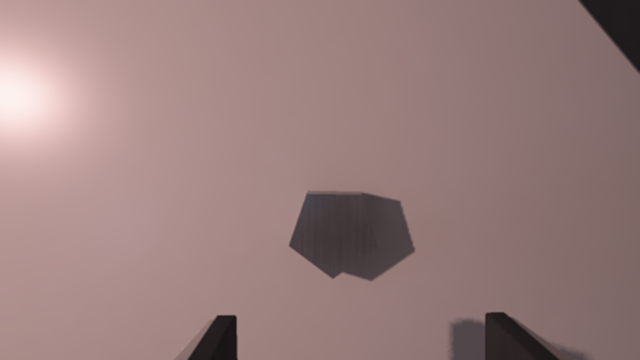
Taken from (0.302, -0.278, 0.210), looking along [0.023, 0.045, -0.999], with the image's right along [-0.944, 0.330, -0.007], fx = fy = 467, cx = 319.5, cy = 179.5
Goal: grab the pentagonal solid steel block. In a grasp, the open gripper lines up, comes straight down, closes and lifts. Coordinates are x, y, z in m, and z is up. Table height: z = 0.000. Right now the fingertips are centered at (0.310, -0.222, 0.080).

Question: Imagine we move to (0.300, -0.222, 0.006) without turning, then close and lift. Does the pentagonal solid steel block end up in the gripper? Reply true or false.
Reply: false

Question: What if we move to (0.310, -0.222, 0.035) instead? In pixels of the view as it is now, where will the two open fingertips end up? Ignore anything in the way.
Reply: (259, 302) and (443, 300)
